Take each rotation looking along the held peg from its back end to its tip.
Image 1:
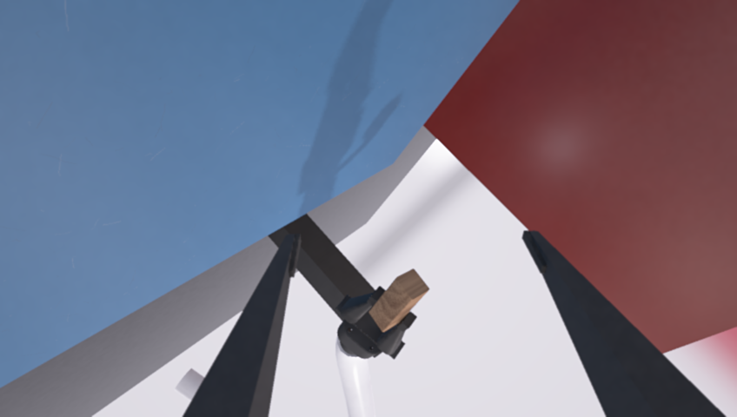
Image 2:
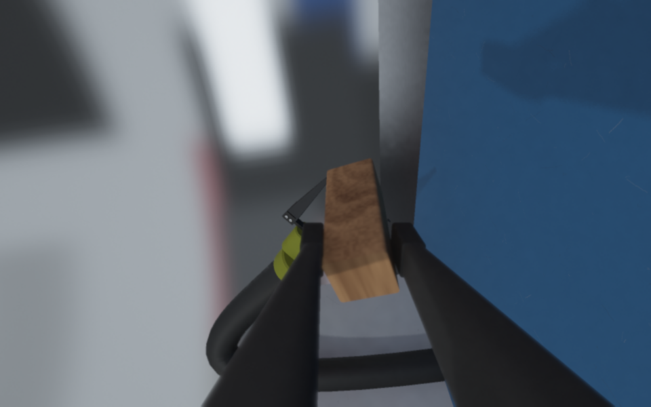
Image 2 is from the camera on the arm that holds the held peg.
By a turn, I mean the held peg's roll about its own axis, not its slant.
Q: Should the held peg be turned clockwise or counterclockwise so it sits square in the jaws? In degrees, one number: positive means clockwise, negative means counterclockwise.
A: 19

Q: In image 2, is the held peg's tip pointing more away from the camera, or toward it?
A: away

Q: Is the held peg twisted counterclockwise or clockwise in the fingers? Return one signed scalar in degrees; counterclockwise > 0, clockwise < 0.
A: 19
